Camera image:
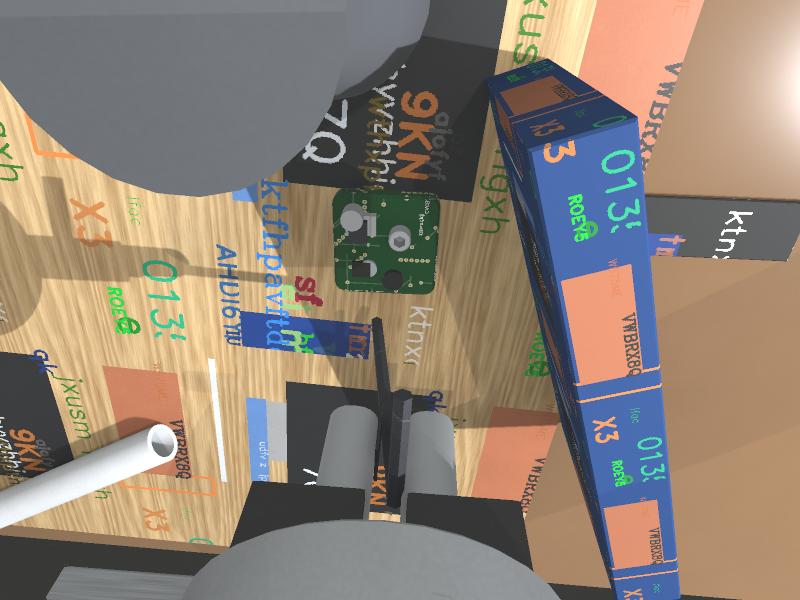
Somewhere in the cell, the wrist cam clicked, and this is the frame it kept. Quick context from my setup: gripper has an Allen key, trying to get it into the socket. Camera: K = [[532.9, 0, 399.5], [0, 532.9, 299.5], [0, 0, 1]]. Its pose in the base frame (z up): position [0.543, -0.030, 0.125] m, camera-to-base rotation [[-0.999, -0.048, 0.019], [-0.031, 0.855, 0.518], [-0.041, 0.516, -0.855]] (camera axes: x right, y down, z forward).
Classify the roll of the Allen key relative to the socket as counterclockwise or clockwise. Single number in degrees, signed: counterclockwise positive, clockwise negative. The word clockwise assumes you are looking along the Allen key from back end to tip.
-2

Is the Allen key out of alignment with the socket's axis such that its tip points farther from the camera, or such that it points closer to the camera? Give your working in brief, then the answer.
If it were straight, the Allen key would be seen about 34° from end-on
It's seen about 30° from end-on
Its back end leans 34 - 30 = 4° closer to the camera, so its tip points farther from the camera
Final answer: Farther

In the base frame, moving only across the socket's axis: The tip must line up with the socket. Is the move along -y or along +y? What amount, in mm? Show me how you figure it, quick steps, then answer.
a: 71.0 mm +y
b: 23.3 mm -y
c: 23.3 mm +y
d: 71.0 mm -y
Move right ≈ 4.3 mm, along [-1.00, 0.09, 0.00]
Move farther from the camera ≈ -23.7 mm, along [0.09, 1.00, 0.00]
y: 4.3 × 0.09 + -23.7 × 1.0 = -23.3 mm
Final answer: b

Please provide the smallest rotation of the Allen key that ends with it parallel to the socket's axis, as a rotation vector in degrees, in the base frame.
[-4, 7, 0]

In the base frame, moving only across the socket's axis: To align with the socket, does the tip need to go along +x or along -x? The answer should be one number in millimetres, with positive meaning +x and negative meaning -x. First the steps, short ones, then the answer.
Move right ≈ 4.3 mm, along [-1.00, 0.09, 0.00]
Move farther from the camera ≈ -23.7 mm, along [0.09, 1.00, 0.00]
x: 4.3 × -1.0 + -23.7 × 0.09 = -6.4 mm
Final answer: -6.4

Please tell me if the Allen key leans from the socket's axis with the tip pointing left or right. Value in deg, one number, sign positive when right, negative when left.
-7

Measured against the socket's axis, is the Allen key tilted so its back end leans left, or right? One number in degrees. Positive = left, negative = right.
-7

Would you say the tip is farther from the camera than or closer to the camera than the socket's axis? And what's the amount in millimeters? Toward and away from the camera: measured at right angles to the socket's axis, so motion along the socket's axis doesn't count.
Farther, 23.7 mm

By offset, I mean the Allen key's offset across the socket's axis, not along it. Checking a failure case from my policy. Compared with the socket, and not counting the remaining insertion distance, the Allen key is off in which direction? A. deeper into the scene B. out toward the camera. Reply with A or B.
A

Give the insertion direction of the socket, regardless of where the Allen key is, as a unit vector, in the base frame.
[0.00, 0.00, -1.00]

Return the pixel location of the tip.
(376, 321)

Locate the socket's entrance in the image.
(399, 242)

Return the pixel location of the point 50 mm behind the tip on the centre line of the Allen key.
(387, 421)

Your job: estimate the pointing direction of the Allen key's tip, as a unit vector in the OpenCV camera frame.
[-0.09, -0.46, 0.89]

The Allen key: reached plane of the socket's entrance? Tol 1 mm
No

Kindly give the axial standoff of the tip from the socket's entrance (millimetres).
12.0 mm

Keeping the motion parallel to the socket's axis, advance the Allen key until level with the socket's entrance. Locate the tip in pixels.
(379, 302)

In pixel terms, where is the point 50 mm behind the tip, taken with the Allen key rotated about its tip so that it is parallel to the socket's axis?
(360, 432)
